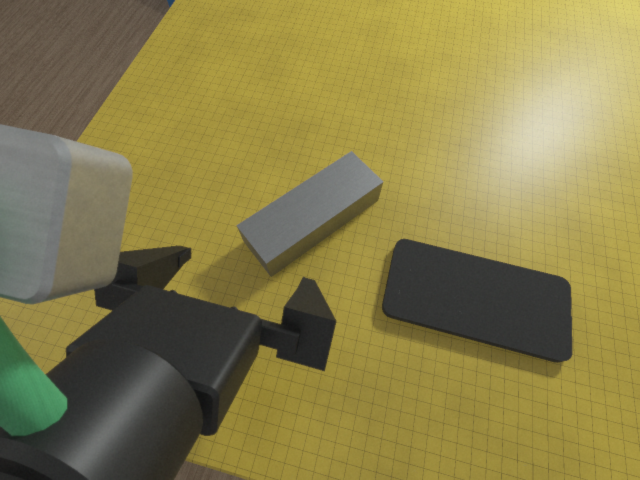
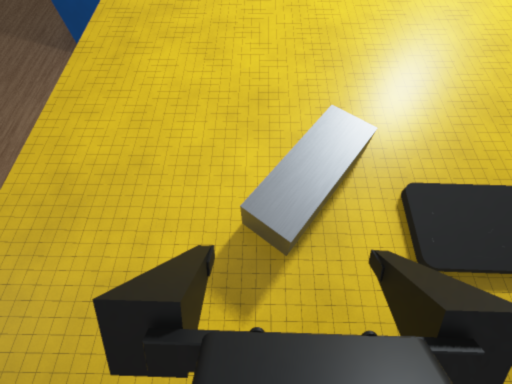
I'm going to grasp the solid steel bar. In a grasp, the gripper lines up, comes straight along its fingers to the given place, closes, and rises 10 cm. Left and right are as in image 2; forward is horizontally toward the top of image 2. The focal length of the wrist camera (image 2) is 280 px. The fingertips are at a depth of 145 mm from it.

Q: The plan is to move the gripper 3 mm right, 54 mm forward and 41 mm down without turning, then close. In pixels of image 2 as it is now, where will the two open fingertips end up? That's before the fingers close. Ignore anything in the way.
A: (230, 197) and (338, 200)

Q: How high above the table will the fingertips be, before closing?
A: 24 mm

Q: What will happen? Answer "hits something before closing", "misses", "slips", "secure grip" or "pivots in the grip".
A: slips

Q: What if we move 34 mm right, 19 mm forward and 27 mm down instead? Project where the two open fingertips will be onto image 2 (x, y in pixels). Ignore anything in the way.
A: (276, 235) and (402, 239)

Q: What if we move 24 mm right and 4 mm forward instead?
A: (260, 244) and (413, 248)
